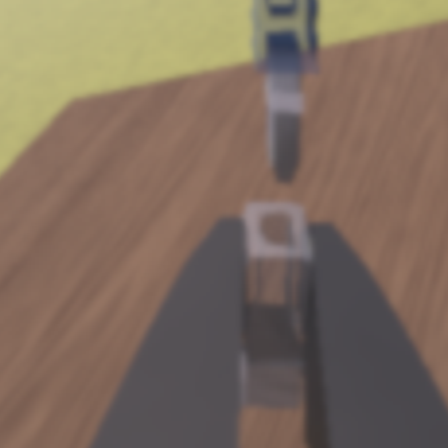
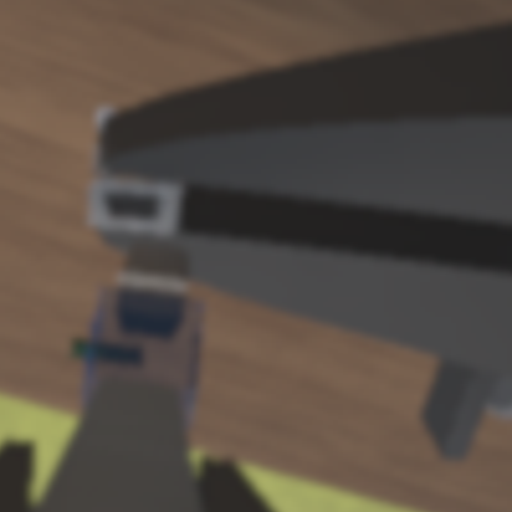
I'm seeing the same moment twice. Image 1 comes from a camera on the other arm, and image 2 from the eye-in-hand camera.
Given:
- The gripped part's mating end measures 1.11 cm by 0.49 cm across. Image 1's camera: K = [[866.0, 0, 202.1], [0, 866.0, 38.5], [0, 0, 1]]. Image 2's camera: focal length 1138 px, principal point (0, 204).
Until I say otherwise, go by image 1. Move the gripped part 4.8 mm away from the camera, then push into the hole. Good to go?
Not yet. Swing the gripped part's tail end 3.3° right and 4.0° toward the camera, pivoting on its tip. Then make that move, and slide it straight in.
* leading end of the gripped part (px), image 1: (283, 177)
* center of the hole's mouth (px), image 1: (277, 227)
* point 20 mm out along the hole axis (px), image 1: (284, 119)
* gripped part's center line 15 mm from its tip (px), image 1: (283, 87)
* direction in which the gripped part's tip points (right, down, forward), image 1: [0.02, 0.96, 0.27]
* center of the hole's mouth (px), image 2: (133, 207)
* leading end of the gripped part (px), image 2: (159, 244)
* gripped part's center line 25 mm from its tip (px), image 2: (146, 334)
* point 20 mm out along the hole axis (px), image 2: (131, 266)
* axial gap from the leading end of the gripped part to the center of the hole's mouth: 12.2 mm
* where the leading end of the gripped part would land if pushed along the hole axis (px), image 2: (159, 210)
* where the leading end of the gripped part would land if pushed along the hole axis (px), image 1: (278, 243)
